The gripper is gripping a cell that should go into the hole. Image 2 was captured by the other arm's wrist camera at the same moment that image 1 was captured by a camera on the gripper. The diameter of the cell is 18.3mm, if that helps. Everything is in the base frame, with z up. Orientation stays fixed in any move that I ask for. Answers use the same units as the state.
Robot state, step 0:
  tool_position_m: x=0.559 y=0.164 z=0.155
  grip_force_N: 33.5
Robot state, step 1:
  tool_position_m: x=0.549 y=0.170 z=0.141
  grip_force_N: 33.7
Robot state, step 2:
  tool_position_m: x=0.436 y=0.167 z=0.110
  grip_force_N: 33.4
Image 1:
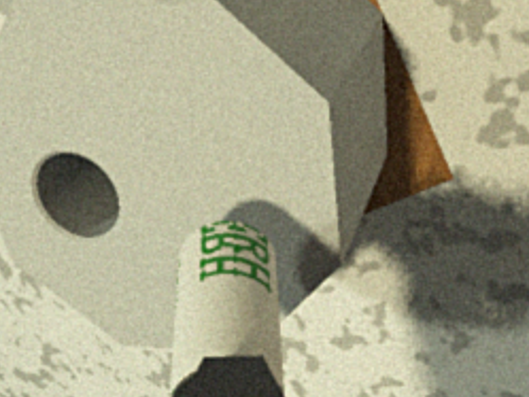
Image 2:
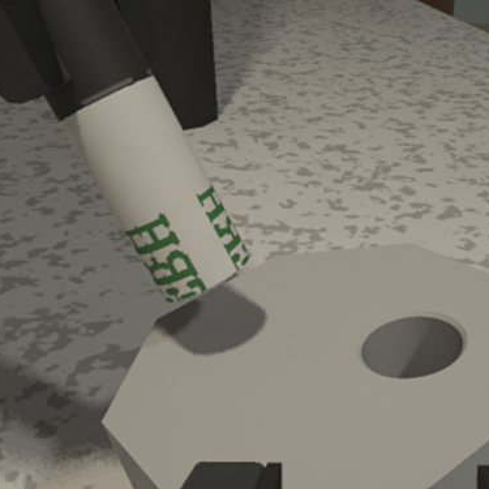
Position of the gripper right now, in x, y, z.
x=0.436 y=0.167 z=0.110
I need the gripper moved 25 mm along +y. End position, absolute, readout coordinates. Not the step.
x=0.436 y=0.192 z=0.110
